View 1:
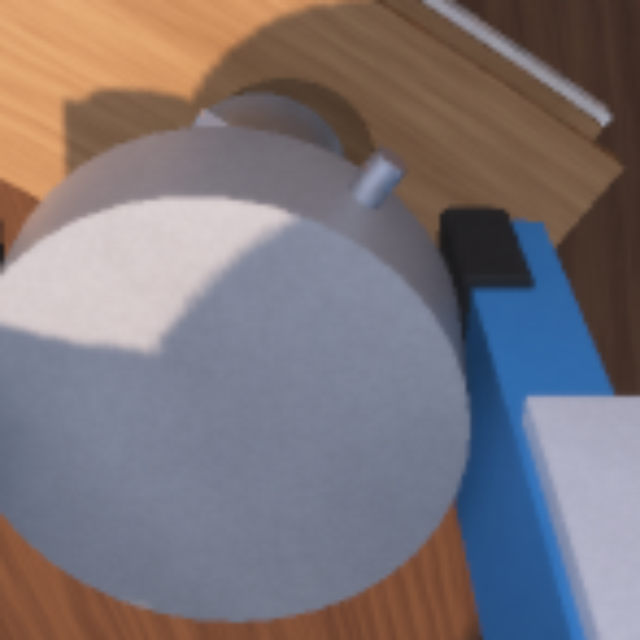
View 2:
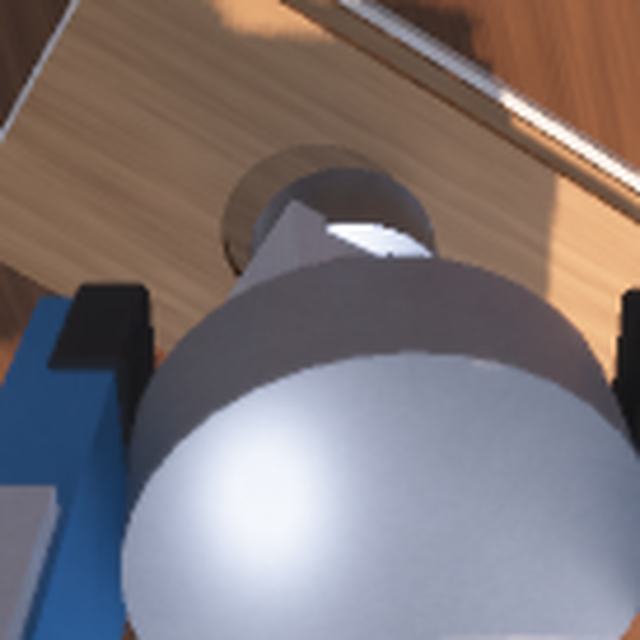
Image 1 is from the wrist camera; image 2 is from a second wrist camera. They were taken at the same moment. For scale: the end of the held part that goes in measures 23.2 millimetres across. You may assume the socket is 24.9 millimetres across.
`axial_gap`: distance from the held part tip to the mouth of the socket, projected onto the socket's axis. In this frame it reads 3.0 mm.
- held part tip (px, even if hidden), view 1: (262, 170)
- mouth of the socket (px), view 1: (284, 161)
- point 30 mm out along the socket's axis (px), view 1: (293, 279)
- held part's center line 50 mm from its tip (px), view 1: (221, 369)
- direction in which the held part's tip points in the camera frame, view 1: [0.08, -0.46, 0.88]
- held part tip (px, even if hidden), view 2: (341, 246)
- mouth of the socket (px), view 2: (318, 234)
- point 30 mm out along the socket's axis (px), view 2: (305, 351)
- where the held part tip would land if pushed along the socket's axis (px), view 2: (342, 236)
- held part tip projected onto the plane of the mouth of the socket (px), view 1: (261, 160)
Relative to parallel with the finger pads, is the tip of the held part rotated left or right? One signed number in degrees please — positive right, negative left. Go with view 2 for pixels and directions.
-6
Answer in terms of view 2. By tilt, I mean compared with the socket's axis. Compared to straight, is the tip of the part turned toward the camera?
Yes
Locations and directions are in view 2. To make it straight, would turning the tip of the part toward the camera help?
No
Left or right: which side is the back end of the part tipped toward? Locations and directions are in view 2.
Right
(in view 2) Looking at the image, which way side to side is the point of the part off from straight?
Left
